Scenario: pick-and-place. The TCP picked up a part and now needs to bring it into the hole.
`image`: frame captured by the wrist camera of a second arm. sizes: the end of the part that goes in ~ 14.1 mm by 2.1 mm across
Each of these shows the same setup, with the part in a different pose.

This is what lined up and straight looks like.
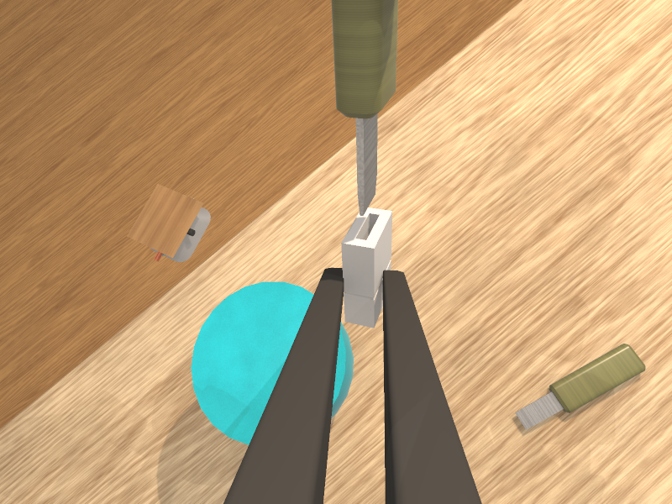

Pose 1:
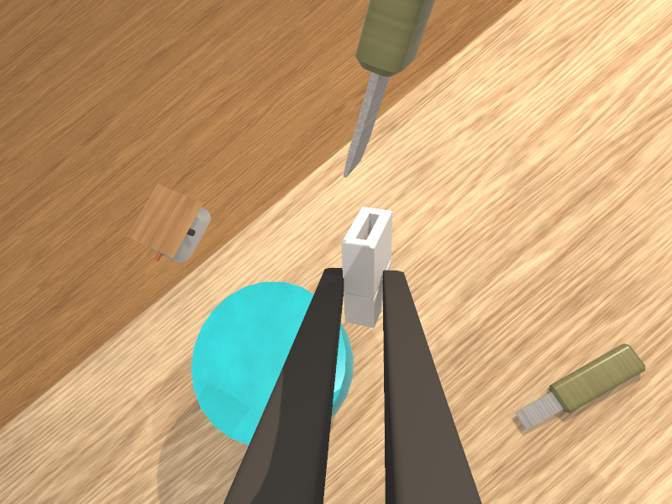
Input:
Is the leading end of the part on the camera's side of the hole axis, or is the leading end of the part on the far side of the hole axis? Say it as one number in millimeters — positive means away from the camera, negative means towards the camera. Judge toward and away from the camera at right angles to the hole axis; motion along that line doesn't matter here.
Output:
1
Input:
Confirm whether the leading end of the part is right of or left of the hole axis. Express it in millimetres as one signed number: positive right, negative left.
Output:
-5
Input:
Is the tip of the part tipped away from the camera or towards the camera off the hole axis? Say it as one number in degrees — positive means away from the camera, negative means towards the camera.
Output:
2
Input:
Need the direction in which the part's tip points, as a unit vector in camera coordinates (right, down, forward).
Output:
[-0.24, 0.75, 0.61]

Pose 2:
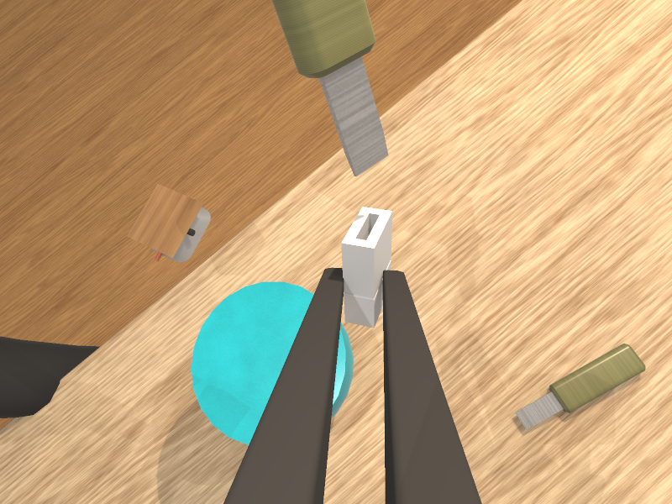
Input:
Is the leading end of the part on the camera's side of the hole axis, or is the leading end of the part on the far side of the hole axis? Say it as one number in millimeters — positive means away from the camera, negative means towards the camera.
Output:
5
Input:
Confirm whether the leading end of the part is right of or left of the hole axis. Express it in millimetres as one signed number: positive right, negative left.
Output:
1
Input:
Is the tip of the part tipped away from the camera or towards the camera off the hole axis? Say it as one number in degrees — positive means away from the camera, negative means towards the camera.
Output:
-1
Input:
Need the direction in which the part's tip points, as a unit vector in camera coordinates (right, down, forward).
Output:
[0.32, 0.78, 0.53]

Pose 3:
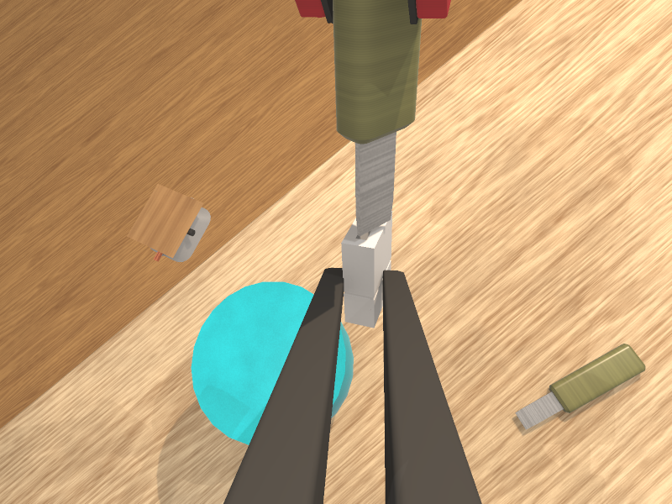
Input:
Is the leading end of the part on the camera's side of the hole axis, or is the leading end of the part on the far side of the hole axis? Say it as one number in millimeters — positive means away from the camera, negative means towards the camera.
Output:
-5
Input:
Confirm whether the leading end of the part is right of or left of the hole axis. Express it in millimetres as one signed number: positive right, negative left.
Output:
2
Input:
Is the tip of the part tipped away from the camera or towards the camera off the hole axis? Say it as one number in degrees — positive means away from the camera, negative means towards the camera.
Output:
0
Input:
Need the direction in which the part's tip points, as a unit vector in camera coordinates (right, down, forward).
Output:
[0.03, 0.80, 0.59]

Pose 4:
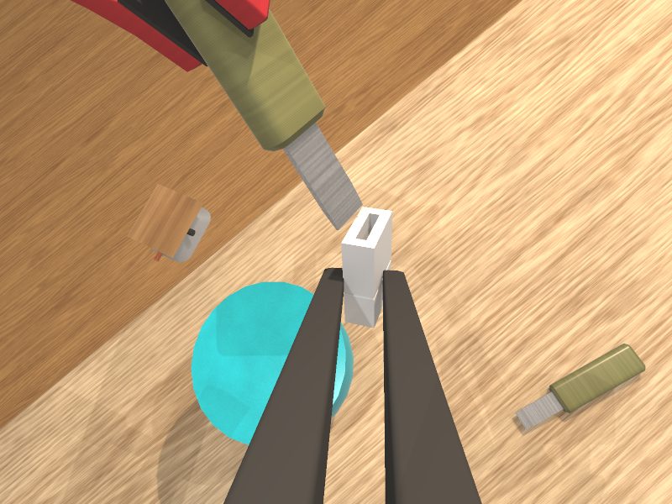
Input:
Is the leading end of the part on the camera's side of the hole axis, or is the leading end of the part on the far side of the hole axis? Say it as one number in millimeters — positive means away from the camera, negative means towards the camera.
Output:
2
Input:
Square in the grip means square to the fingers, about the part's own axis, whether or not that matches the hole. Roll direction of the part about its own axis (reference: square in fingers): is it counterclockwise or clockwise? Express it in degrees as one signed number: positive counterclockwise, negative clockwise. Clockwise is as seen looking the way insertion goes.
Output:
-18
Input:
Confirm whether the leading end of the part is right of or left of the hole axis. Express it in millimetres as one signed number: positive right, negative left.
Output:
-6
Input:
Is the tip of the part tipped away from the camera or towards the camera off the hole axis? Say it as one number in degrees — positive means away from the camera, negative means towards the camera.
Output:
-7
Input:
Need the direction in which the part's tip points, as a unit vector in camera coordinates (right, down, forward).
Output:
[0.50, 0.76, 0.41]

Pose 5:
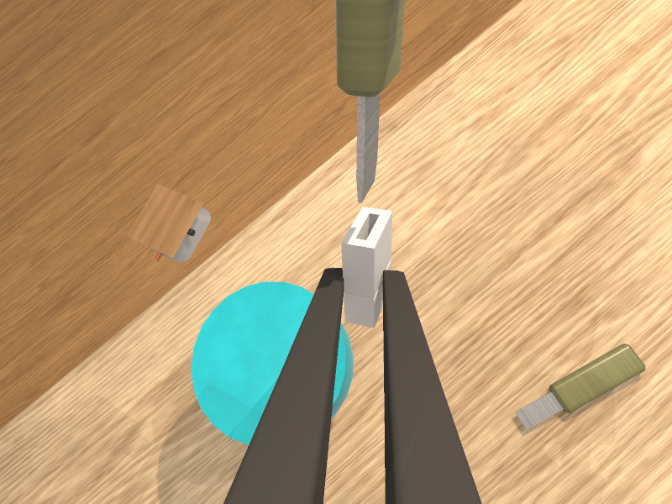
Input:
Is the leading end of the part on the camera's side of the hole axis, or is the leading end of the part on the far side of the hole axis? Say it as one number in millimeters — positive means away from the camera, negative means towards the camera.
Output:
-5
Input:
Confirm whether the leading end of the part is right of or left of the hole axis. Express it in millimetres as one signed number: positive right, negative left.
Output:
0
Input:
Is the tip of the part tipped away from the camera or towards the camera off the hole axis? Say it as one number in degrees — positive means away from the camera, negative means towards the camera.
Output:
1
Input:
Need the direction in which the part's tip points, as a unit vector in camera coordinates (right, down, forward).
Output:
[0.01, 0.80, 0.60]

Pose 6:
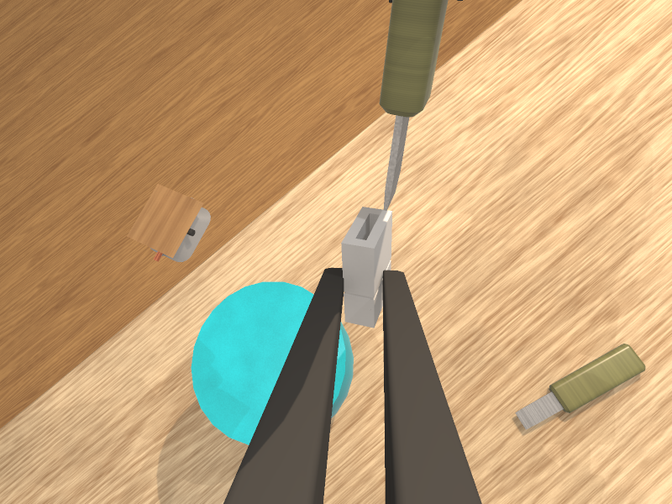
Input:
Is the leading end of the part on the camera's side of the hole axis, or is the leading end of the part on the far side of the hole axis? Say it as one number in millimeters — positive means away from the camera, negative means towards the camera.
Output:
8
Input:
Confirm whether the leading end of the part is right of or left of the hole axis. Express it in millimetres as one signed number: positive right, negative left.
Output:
7
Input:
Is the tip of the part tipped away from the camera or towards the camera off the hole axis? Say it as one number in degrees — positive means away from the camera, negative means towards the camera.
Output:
-2
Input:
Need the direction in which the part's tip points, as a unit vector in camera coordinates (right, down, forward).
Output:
[-0.08, 0.82, 0.57]

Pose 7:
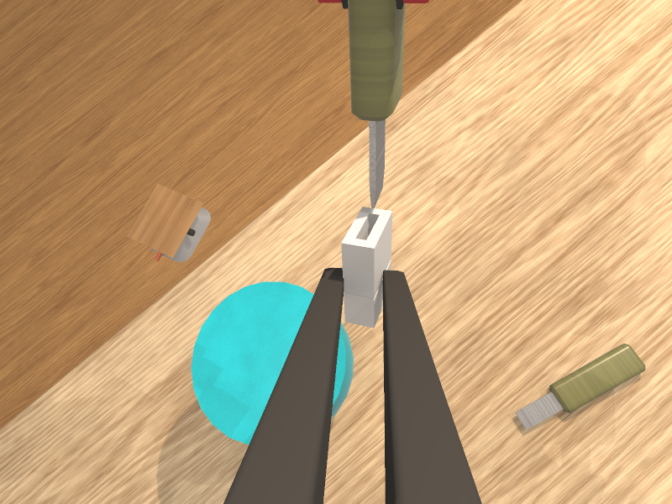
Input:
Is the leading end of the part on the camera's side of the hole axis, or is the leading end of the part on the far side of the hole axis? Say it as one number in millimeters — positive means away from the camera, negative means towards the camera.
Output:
14
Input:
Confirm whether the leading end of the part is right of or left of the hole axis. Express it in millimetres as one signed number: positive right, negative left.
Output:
3
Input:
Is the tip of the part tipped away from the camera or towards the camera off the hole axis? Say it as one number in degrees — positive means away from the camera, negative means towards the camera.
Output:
2
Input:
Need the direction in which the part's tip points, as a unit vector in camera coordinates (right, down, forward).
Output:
[0.05, 0.79, 0.62]
